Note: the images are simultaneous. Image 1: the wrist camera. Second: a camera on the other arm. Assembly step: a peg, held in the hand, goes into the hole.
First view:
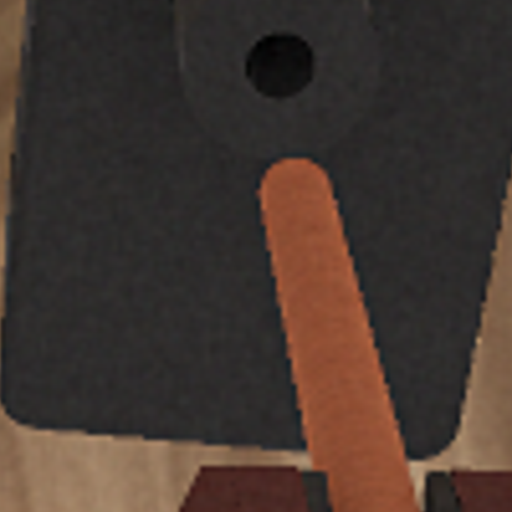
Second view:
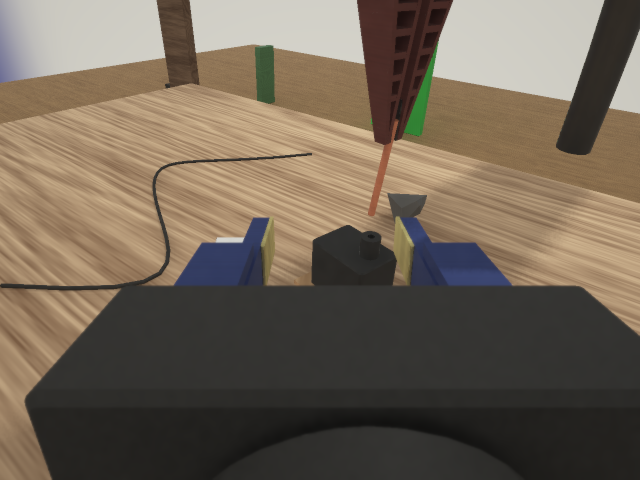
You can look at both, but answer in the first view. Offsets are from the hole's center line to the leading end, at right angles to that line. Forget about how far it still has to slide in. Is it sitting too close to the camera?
No
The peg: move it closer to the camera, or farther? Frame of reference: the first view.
Closer
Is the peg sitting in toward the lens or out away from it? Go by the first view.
out
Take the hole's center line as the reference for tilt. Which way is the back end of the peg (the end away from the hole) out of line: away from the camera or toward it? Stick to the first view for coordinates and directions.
Toward it
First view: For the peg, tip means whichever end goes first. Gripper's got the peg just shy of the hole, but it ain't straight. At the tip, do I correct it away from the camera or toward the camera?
Toward
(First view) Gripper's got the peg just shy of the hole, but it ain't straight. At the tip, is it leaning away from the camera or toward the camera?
Away
